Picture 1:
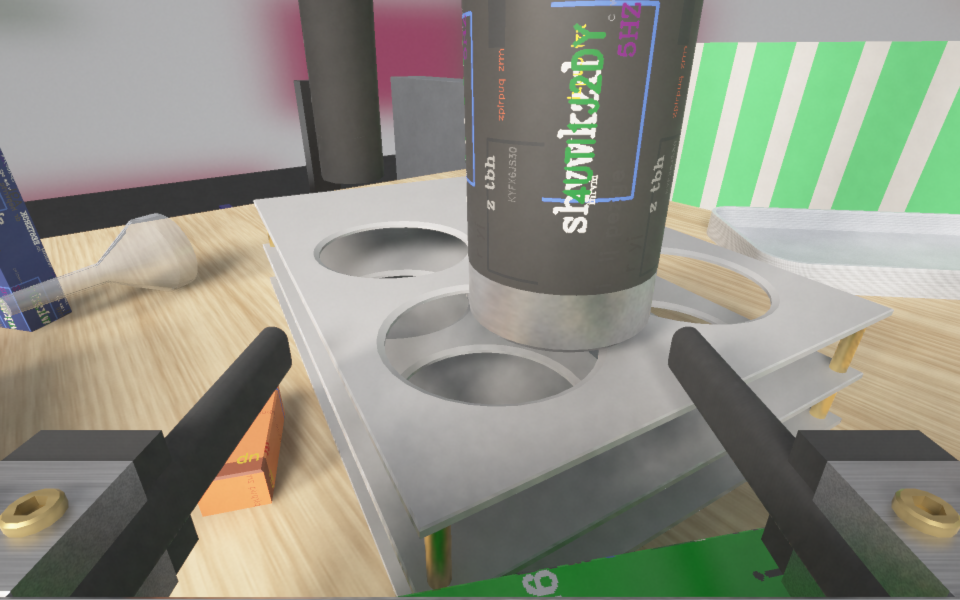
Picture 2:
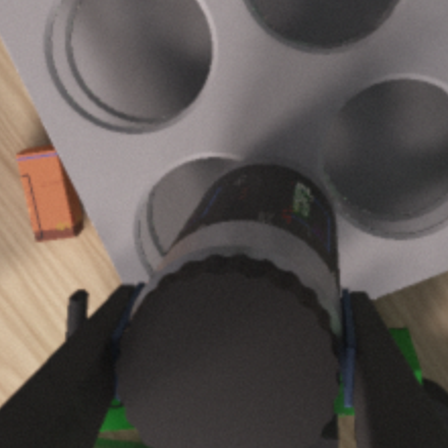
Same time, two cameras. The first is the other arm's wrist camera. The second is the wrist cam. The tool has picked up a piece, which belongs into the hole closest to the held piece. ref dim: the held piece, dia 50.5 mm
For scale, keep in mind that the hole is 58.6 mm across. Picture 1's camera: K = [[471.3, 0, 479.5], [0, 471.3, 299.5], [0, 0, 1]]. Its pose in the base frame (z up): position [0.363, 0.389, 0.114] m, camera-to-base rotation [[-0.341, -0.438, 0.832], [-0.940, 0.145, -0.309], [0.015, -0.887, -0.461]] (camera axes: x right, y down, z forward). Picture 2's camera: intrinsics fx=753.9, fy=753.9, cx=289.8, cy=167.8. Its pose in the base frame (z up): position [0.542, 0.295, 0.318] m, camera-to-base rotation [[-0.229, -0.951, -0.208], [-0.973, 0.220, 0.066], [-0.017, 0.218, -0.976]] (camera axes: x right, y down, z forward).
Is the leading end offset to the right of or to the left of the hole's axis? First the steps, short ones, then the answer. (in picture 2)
Leading end at (268, 221), hole at (216, 233)
Gap along the axis ≈ 3.3 mm
Pushed straight in, it lands at (268, 218)
Its miss has a component of 46.7 px to the right
Scale that way ≈ 2.66 px/mm
Offset = 46.7 / 2.66 = 17.6 mm
Final answer: Right

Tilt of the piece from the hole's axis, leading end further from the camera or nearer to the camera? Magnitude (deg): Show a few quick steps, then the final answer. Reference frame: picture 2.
Leading end at (268, 221)
50 mm back along its center line: (256, 266)
If it were straight, that would be at (260, 268)
The difference has a component of 1.0 px nearer to the camera
At about 3.1 px/mm, that's 1.0 / 3.1 = 0.3 mm
Its tail end leans asin(0.3 / 50) = 0° that way
Final answer: 0°

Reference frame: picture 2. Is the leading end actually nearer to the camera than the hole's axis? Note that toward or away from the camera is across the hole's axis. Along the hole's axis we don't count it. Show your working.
Picture 2: leading end at (268, 221), hole at (216, 233)
Picture 1: leading end at (556, 308), hole at (491, 331)
Let g be the gap along the axis, d the offset away from picture 2's camera, and s the offset to the right in picture 2
s ≈ 17.5 mm
In picture 2 it looks -10.8 mm out along the axis: 0.32 g + 0.94 d - 0.09 s = -10.8
In picture 1 it looks 7.4 mm out along the axis: 0.85 g - 0.52 d - 0.06 s = 7.4
Solving: g = 3.3 mm, d = -10.9 mm
Final answer: Yes

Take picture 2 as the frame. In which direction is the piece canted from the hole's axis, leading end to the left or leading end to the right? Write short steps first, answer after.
Leading end at (268, 221)
50 mm back along its center line: (256, 266)
If it were straight, that would be at (260, 268)
The difference has a component of 4.7 px to the left
At about 3.27 px/mm, that's 4.7 / 3.27 = 1.4 mm
Its tail end leans asin(1.4 / 50) = 2° that way, so its leading end points to the right
Final answer: Right
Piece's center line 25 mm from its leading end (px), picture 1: (562, 224)
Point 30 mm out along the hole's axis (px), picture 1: (494, 228)
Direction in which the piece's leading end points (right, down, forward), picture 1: [0.01, 0.89, 0.45]
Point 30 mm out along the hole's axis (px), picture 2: (206, 260)
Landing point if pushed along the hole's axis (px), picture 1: (555, 318)

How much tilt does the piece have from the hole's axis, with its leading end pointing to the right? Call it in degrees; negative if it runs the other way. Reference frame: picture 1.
2

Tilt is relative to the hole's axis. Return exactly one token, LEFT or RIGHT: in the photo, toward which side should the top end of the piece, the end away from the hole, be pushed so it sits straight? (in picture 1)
RIGHT
